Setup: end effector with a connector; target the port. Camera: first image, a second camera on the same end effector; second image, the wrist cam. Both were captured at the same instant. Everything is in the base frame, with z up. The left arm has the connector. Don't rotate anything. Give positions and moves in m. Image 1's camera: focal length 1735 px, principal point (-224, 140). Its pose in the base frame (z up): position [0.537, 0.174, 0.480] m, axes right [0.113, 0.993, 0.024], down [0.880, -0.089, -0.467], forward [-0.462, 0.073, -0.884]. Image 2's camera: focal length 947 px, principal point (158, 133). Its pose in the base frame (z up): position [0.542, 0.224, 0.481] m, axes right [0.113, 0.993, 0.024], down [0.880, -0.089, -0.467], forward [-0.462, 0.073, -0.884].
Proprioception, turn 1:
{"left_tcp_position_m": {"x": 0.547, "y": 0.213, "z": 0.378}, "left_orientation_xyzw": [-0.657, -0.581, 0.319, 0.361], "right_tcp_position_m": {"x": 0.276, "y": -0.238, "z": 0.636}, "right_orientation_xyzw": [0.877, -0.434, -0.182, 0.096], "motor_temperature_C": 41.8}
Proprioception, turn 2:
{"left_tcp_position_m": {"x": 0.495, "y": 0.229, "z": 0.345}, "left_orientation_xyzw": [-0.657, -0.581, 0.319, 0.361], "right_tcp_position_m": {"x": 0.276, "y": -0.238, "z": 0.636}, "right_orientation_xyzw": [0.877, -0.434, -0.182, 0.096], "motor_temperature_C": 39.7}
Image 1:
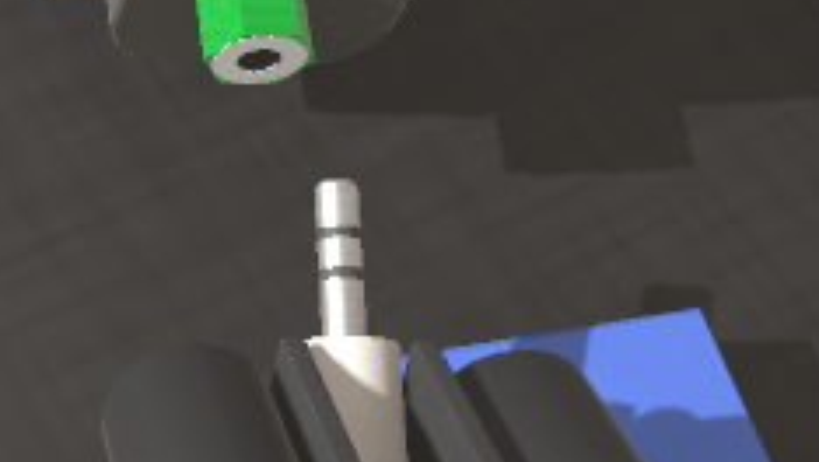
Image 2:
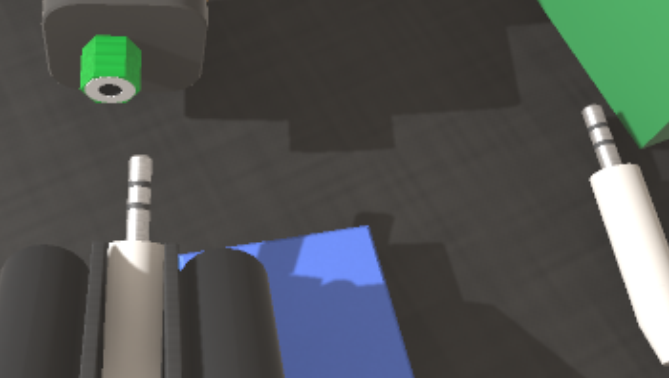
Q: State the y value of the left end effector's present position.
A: 0.229 m
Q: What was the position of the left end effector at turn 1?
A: {"x": 0.547, "y": 0.213, "z": 0.378}
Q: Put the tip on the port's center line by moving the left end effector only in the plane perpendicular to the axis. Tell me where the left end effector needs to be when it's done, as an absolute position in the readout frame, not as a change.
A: {"x": 0.494, "y": 0.224, "z": 0.345}
